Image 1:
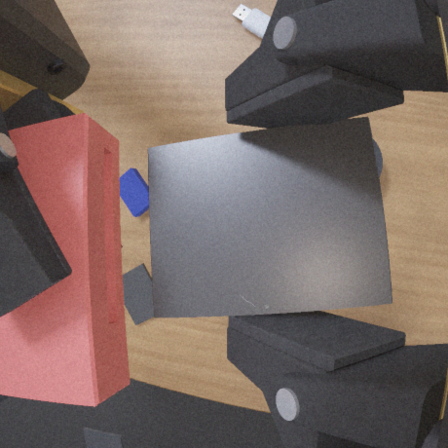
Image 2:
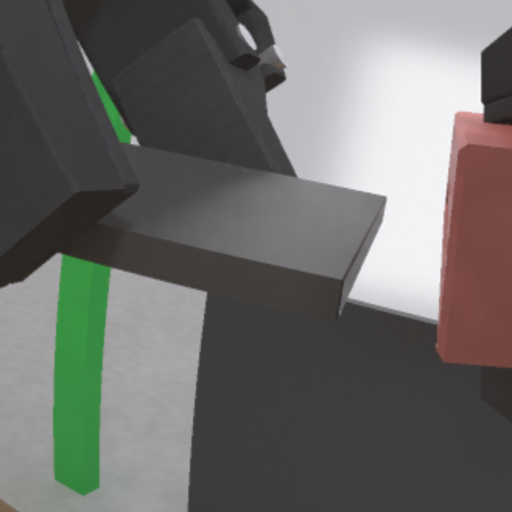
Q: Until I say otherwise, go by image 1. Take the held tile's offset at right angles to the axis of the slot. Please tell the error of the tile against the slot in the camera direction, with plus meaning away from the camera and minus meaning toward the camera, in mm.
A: +3.8 mm
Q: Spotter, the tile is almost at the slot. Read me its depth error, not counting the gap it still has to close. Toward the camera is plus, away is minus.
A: -3.8 mm
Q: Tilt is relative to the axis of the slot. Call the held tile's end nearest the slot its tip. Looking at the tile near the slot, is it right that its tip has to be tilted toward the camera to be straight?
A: Yes
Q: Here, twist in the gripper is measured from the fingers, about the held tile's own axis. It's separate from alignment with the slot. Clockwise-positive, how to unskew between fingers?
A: -9°
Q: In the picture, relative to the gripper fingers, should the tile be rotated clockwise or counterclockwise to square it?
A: It should be rotated counterclockwise.
